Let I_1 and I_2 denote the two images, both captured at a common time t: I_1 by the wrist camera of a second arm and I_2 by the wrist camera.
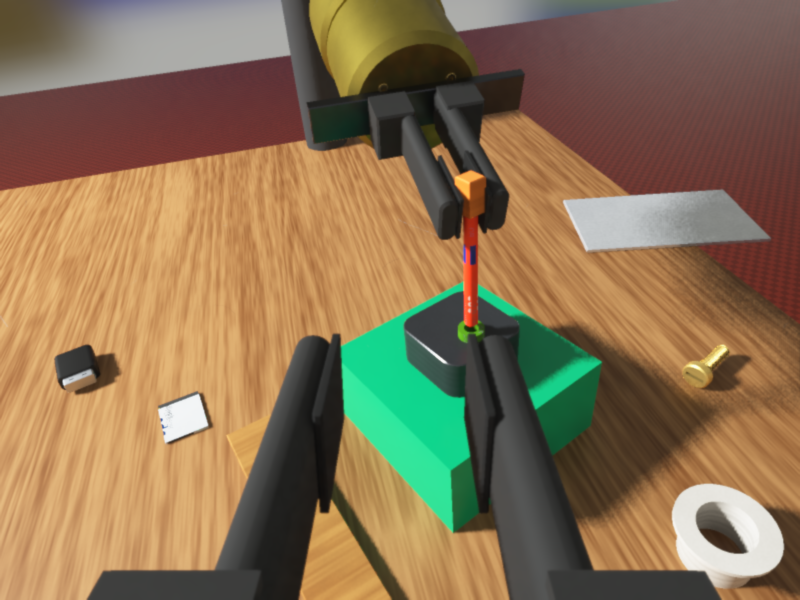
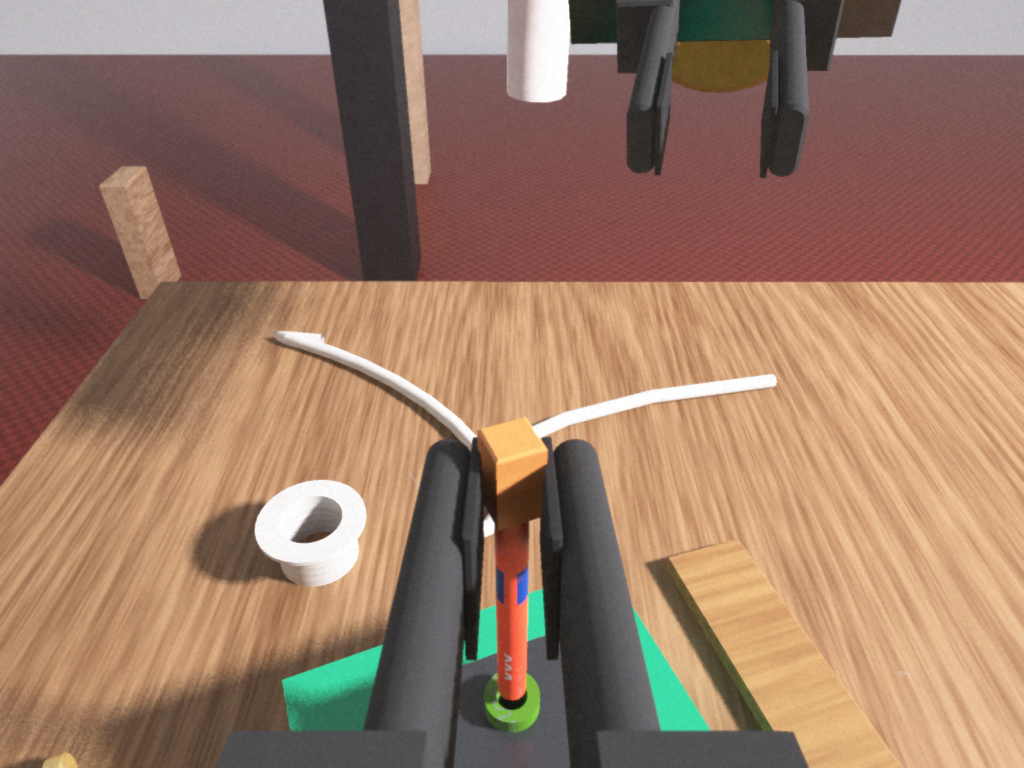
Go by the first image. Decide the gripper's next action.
It's lined up and straight, so guide it straight in.
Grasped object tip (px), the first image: [471, 323]
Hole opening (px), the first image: [471, 327]
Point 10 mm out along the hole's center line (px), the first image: [471, 311]
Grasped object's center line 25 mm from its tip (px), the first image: [471, 280]
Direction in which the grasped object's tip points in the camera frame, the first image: [0.08, 0.80, 0.59]
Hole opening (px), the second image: [511, 695]
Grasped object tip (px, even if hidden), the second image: [511, 688]
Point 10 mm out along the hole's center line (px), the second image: [511, 671]
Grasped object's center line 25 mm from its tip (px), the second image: [511, 623]
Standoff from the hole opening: 3 mm
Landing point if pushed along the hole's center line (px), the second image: [511, 694]
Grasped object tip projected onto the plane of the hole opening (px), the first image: [471, 327]
